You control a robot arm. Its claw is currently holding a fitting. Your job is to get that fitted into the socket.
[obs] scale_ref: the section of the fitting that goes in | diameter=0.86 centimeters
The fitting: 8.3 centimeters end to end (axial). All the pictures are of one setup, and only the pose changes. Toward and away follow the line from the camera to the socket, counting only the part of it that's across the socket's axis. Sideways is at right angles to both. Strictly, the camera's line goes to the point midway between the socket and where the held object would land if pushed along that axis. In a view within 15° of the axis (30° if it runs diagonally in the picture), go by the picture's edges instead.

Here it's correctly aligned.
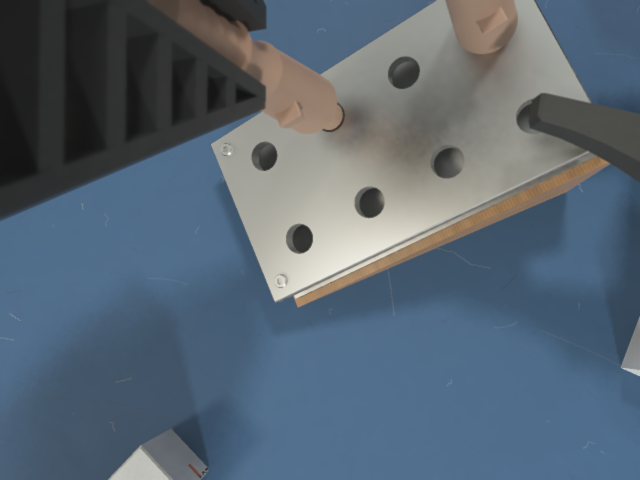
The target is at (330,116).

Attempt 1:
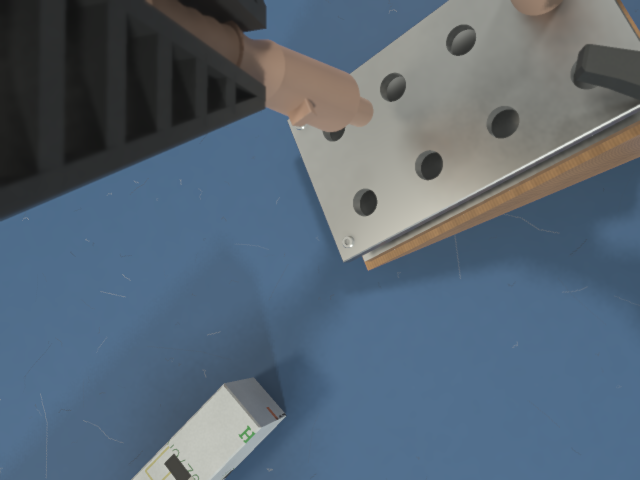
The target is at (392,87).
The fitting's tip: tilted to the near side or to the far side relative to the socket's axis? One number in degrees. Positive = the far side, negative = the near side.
0
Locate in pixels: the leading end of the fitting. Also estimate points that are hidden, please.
(361,113)
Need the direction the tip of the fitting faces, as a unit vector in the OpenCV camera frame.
[0.56, 0.01, 0.83]

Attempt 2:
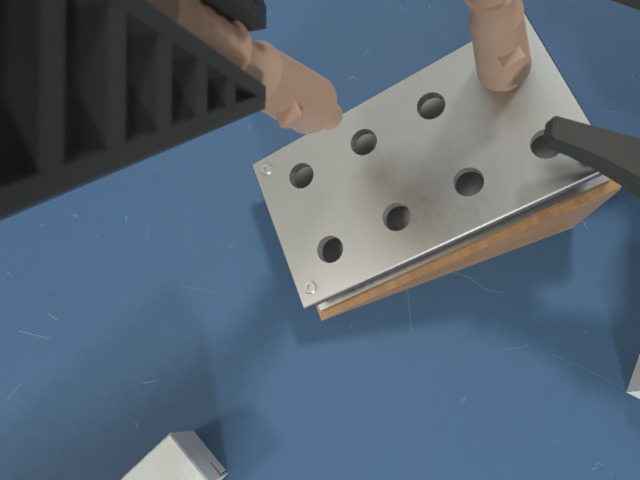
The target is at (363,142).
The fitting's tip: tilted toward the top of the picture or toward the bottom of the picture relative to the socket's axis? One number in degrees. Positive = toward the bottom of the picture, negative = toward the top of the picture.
-9
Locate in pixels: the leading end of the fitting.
(330,116)
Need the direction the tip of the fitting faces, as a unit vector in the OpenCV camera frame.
[0.39, 0.01, 0.92]

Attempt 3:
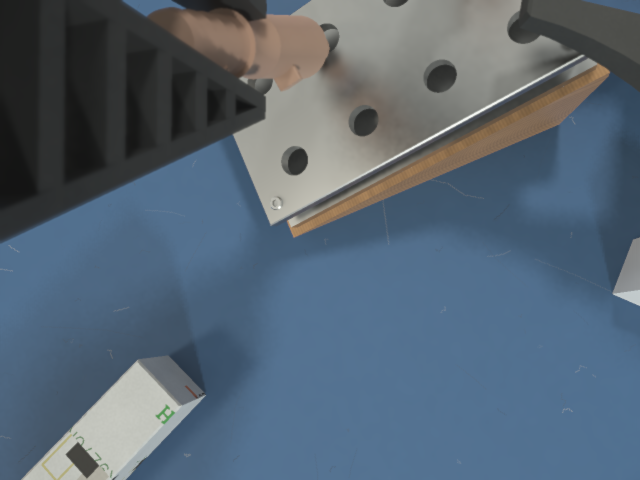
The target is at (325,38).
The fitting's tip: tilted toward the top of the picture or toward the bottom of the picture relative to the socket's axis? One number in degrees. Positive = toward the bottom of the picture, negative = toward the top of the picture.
-18
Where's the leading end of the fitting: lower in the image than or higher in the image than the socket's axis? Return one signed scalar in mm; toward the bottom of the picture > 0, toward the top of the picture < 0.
4.5
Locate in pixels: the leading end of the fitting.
(316,48)
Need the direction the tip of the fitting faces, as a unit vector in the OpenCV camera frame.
[0.31, -0.31, 0.90]
